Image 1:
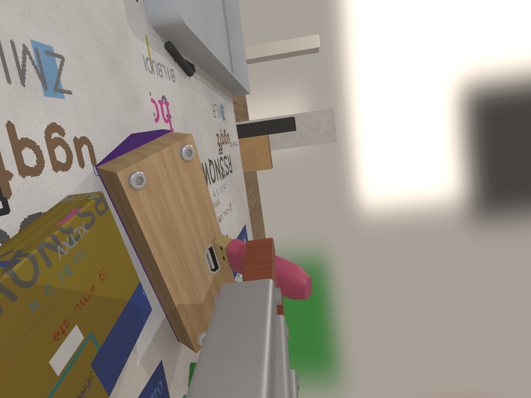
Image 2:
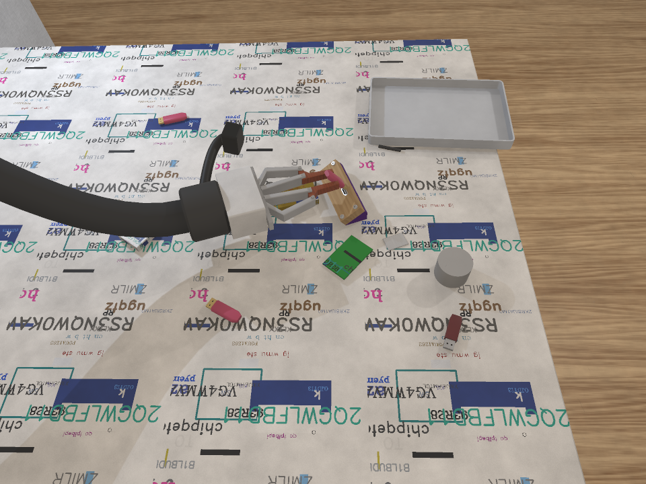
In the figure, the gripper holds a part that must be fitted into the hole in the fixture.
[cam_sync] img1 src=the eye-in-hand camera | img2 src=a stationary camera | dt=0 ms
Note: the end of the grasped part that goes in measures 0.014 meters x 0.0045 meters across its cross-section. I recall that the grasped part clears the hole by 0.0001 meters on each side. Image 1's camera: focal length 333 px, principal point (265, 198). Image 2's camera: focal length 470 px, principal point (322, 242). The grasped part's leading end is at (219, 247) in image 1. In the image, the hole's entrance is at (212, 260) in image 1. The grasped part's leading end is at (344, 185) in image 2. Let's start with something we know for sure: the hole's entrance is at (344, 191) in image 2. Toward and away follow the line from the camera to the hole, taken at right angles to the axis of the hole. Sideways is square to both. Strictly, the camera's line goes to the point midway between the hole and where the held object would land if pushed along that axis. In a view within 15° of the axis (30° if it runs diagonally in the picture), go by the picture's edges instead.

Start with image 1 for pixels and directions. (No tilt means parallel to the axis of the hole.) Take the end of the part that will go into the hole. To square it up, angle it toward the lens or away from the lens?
Away from the lens
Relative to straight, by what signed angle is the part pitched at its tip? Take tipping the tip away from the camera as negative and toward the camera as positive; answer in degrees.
+3°
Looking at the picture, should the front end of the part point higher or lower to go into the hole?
lower
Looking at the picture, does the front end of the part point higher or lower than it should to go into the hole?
higher
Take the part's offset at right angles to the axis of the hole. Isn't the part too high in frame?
Yes
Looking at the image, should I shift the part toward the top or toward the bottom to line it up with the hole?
Shift it toward the bottom of the image.
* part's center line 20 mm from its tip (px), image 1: (252, 262)
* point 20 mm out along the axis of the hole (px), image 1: (243, 274)
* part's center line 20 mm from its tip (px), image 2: (337, 180)
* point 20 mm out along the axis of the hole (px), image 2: (337, 185)
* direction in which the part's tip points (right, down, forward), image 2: [0.52, 0.25, 0.81]
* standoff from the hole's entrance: 3 mm
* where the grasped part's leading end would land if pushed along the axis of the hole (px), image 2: (345, 186)
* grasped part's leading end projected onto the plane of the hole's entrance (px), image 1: (214, 245)
